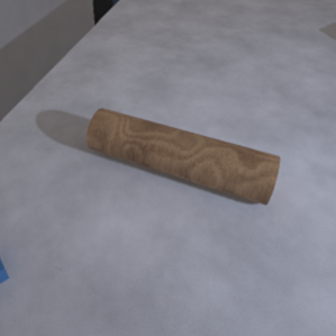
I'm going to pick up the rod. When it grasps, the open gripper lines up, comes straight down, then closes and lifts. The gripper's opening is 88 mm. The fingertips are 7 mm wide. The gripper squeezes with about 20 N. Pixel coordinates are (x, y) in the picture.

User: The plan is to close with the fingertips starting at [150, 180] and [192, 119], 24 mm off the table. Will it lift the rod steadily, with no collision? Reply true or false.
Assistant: true
